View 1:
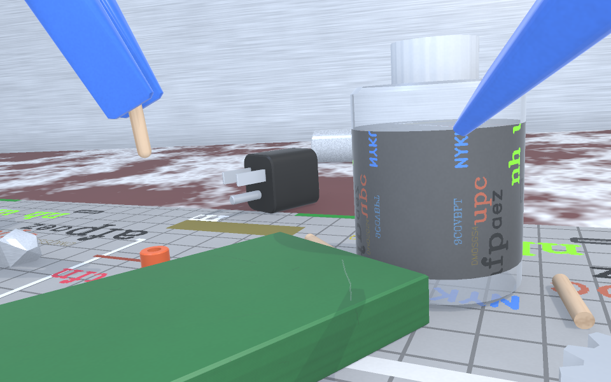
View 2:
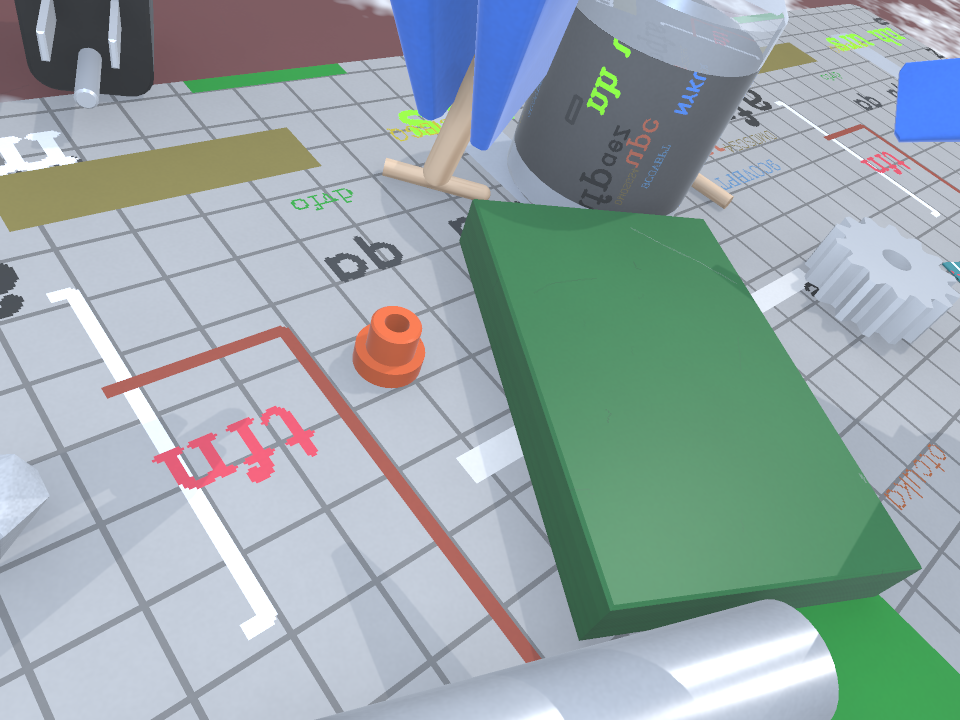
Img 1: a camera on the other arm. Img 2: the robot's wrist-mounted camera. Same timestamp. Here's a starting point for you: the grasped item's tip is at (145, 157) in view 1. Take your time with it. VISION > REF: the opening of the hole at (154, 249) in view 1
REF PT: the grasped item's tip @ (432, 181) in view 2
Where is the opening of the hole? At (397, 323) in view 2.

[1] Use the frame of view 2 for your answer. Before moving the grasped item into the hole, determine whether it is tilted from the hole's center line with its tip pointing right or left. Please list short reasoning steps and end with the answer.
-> Tip at (432, 181)
10 mm back along its center line: (456, 132)
If it were straight, that would be at (447, 125)
The difference has a component of 10.1 px right
At about 6.93 px/mm, that's 10.1 / 6.93 = 1.5 mm
Its tail end leans asin(1.5 / 10) = 9° that way, so its tip points left
So: Left
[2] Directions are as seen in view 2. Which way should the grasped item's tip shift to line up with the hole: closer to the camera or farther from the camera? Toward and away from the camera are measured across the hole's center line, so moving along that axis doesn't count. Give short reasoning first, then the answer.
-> View 2: tip at (432, 181), hole at (397, 323)
View 1: tip at (145, 157), hole at (154, 249)
Let g be the gap along the axis, d the offset away from view 2's camera, and s the offset to the right in view 2
s ≈ -0.4 mm
In view 2 it looks 22.7 mm out along the axis: 0.7 g + 0.71 d = 22.7
In view 1 it looks 0.8 mm across the axis (right is positive): 1.0 d + 0.01 s = 0.8
Solving: g = 31.6 mm, d = 0.8 mm
So: Closer
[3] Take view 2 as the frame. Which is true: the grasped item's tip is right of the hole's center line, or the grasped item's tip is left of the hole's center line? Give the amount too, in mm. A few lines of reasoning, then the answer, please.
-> Tip at (432, 181), hole at (397, 323)
Gap along the axis ≈ 31.6 mm
Pushed straight in, it lands at (395, 319)
Its miss has a component of 2.3 px left
Scale that way ≈ 5.37 px/mm
Offset = 2.3 / 5.37 = 0.4 mm
So: Left, 0.4 mm
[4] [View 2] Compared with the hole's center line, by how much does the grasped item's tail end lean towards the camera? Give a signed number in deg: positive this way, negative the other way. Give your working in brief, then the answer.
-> Tip at (432, 181)
10 mm back along its center line: (456, 132)
If it were straight, that would be at (447, 125)
The difference has a component of 3.3 px closer to the camera
At about 3.57 px/mm, that's 3.3 / 3.57 = 0.9 mm
Its tail end leans asin(0.9 / 10) = 5° that way, so its tip points farther from the camera
So: 5
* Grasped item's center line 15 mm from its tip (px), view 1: (136, 112)
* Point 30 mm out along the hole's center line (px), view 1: (143, 162)
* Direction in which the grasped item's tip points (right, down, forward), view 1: [0.10, 0.93, 0.35]
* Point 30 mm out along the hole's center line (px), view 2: (432, 193)
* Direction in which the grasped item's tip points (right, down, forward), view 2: [-0.39, 0.52, 0.75]
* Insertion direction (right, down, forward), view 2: [-0.27, 0.64, 0.72]
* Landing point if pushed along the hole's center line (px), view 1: (156, 249)
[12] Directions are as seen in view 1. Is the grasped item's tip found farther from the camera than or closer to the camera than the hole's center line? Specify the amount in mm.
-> Farther, 0.4 mm
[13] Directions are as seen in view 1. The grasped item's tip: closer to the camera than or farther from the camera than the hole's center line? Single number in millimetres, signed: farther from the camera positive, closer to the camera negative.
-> 0.4
